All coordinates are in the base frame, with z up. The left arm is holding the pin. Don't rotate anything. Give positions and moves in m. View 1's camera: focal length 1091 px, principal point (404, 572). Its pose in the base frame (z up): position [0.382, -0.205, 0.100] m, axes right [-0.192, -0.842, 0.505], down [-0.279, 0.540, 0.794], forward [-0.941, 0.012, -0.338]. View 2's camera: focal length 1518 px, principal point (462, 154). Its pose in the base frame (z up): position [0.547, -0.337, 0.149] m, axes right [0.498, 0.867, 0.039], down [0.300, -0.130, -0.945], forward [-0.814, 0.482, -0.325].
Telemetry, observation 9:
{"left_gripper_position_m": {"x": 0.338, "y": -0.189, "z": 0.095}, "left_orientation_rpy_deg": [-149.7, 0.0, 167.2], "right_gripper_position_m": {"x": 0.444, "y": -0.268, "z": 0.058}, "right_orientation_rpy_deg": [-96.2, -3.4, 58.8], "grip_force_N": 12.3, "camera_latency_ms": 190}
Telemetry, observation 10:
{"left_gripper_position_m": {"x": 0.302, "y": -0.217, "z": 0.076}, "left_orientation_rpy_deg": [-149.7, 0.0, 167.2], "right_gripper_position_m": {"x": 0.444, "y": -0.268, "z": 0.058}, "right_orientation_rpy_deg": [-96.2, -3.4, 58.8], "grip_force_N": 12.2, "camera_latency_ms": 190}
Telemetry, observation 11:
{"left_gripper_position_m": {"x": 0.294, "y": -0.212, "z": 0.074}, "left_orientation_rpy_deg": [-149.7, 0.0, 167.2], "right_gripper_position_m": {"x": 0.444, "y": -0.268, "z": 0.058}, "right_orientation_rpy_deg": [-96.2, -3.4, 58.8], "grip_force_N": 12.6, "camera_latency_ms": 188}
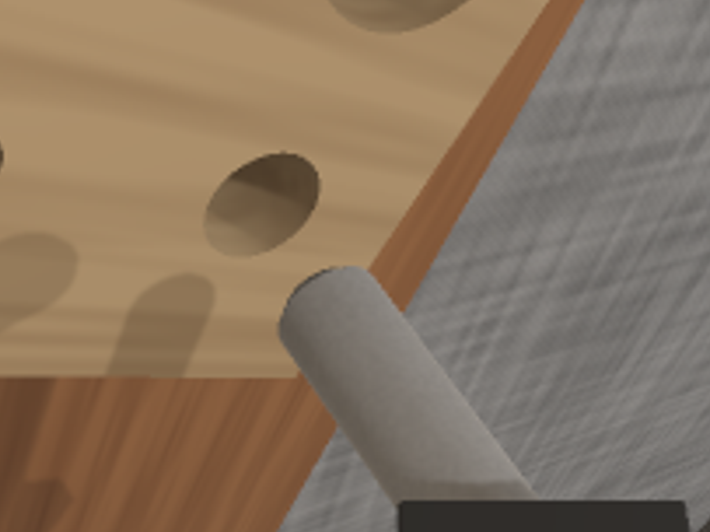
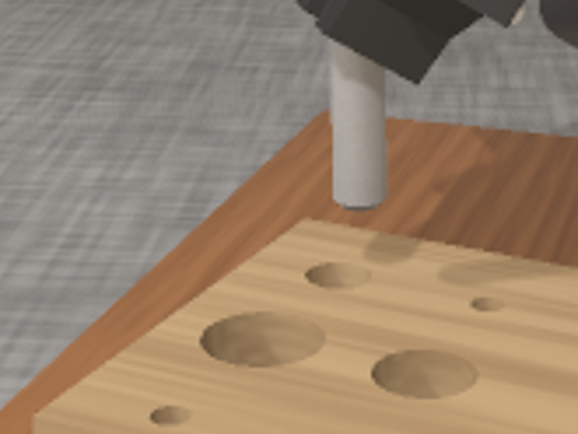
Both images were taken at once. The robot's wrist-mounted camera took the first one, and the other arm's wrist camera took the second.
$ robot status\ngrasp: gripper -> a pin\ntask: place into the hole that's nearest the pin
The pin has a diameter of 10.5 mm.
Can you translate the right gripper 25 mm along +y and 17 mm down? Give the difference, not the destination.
{"x": 0.000, "y": 0.025, "z": -0.017}
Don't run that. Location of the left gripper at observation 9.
{"x": 0.338, "y": -0.189, "z": 0.095}
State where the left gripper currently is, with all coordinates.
{"x": 0.294, "y": -0.212, "z": 0.074}
